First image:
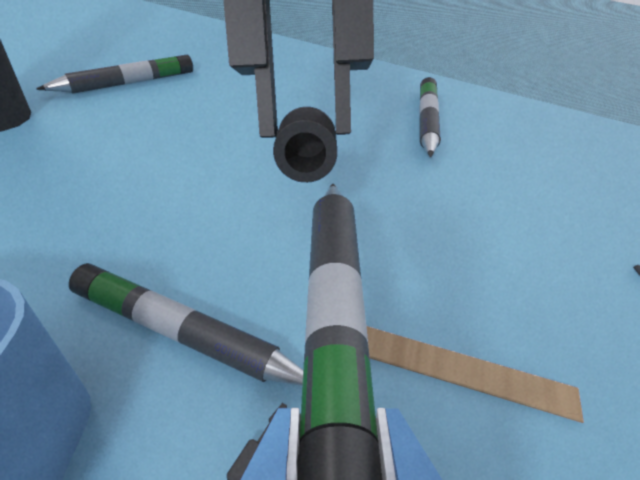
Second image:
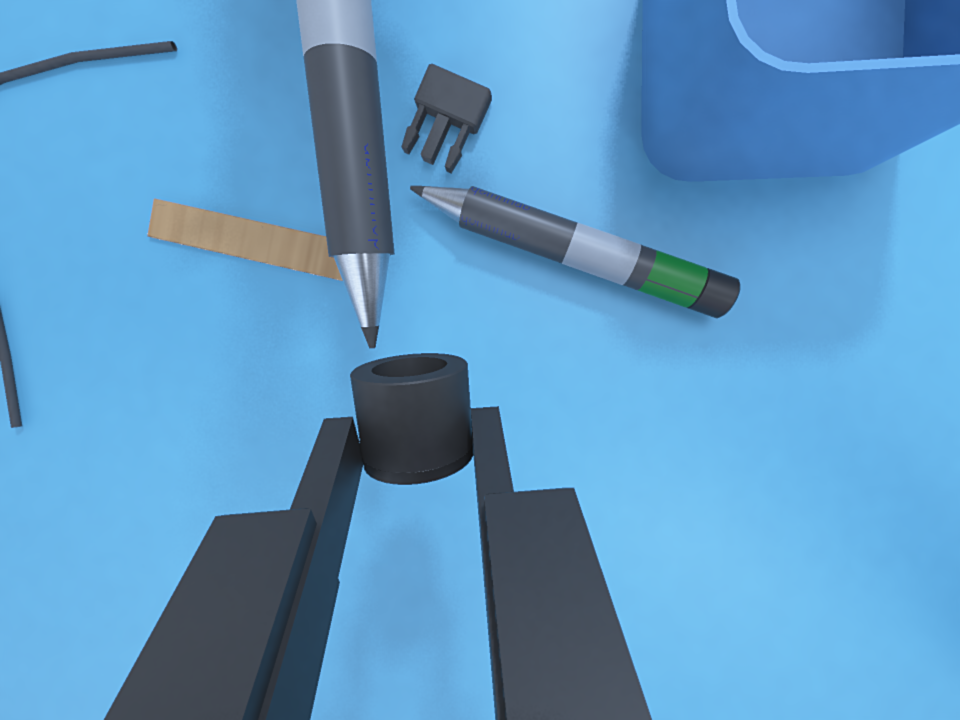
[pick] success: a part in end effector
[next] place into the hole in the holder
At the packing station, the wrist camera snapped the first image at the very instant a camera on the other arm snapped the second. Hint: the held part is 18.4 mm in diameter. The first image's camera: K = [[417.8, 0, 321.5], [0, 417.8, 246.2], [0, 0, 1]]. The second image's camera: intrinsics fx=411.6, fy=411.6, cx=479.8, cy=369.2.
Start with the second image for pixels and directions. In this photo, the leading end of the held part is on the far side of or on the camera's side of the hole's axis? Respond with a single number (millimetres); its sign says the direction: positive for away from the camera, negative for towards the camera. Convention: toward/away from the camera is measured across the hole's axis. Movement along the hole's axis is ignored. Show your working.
The second image: leading end at (372, 348), hole at (409, 366)
The first image: leading end at (332, 185), hole at (305, 153)
Let g be the gap along the axis, d the offset away from the second image's camera, and s the offset to the right in the second image
s ≈ -9.7 mm
In the second image it looks 6.6 mm out along the axis: 0.97 g + 0.24 d + 0.01 s = 6.6
In the first image it looks 13.6 mm out along the axis: 0.33 g + 0.89 d + 0.32 s = 13.6
Solving: g = 2.5 mm, d = 17.8 mm
=> 17.8
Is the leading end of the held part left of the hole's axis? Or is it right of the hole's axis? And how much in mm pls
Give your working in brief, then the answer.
Leading end at (372, 348), hole at (409, 366)
Gap along the axis ≈ 2.4 mm
Pushed straight in, it lands at (373, 355)
Its miss has a component of 34.8 px left
Scale that way ≈ 3.59 px/mm
Offset = 34.8 / 3.59 = 9.7 mm
=> left, 9.7 mm
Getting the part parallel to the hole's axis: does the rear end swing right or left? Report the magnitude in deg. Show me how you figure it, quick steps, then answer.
Leading end at (372, 348)
50 mm back along its center line: (352, 168)
If it were straight, that would be at (348, 166)
The difference has a component of 3.5 px right
At about 3.81 px/mm, that's 3.5 / 3.81 = 0.9 mm
Its rear end leans asin(0.9 / 50) = 1° that way, so its leading end points left
=> left, 1 deg
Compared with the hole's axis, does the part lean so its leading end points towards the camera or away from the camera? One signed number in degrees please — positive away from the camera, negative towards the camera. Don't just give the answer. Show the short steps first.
If it were straight, the part would be seen about 79° from end-on
It's seen about 81° from end-on
Its rear end leans 81 - 79 = 2° away from the camera, so its leading end points towards the camera
=> -2
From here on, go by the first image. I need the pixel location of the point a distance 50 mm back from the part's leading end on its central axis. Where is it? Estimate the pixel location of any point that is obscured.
(334, 242)
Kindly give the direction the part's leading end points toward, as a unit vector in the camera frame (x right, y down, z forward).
[0.01, -0.57, 0.82]
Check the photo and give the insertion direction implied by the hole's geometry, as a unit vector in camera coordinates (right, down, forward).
[0.00, -0.53, 0.85]
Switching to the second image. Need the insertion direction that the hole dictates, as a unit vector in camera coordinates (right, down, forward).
[0.06, 0.96, 0.27]
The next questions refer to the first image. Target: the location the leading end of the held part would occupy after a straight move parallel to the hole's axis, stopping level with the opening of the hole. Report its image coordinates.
(332, 183)
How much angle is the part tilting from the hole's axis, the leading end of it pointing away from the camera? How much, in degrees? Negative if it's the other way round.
-3
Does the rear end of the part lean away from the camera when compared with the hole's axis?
yes
